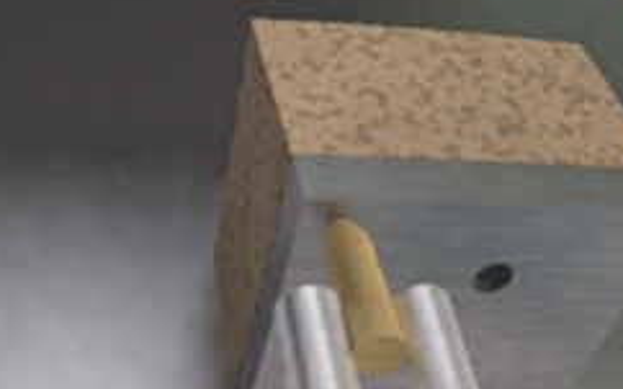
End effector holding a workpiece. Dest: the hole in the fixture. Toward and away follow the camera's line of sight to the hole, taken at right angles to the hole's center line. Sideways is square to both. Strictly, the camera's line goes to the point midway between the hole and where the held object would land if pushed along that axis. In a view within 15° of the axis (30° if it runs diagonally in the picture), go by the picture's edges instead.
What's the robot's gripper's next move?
Tilt the workpiece's rear end 3° left and 10° to the far side, pivoting on its leading end. Move the workpiece 25.7 mm right and 32.5 mm to the far side. Then guide it straight in.

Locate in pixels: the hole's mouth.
(492, 278)

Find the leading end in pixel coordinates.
(340, 230)

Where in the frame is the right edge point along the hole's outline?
(513, 271)

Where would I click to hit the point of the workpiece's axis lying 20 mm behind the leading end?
(362, 300)

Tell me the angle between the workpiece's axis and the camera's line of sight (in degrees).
38

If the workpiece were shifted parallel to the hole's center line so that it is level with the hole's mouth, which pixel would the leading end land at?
(338, 224)
